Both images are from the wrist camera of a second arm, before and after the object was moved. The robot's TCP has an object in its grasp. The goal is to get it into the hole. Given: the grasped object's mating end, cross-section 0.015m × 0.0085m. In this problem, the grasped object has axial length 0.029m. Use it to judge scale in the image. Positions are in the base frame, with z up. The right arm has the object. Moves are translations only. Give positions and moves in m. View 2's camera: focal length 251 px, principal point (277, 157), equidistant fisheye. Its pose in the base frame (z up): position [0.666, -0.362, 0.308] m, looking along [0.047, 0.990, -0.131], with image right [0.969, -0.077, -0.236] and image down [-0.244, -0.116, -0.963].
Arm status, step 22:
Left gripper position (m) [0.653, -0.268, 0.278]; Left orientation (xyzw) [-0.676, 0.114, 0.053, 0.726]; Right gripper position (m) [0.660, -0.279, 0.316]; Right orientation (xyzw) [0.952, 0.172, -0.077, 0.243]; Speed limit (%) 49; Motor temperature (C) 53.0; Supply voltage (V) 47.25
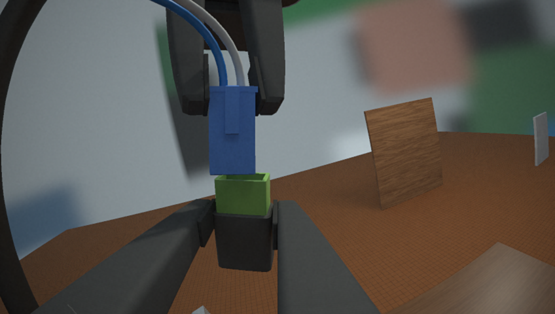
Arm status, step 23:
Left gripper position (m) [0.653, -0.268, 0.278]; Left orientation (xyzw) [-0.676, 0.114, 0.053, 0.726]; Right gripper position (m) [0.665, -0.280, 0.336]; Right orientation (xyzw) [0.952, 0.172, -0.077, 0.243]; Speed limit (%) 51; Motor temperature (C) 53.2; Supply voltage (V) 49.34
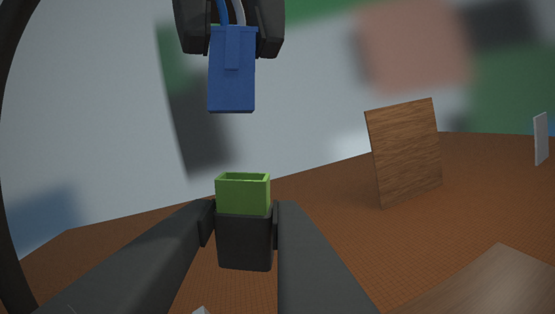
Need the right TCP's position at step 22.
[0.660, -0.279, 0.316]
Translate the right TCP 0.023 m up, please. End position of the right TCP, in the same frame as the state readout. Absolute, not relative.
[0.665, -0.280, 0.359]
